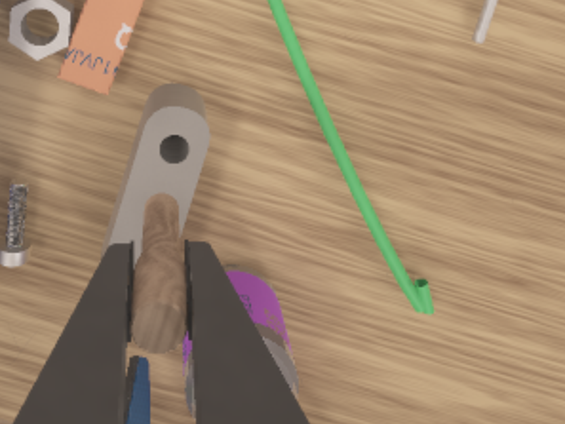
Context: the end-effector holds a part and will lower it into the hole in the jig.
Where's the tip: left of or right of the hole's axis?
left

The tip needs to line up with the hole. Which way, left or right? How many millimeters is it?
4.2 mm right
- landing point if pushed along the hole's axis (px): [161, 150]
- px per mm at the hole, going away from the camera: 3.1
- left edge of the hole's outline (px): [159, 150]
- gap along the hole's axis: 36.4 mm
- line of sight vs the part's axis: 28.6°
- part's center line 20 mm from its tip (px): [160, 253]
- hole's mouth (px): [174, 149]
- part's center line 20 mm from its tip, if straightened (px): [161, 253]
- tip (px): [161, 209]
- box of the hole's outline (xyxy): [159, 135, 189, 163]
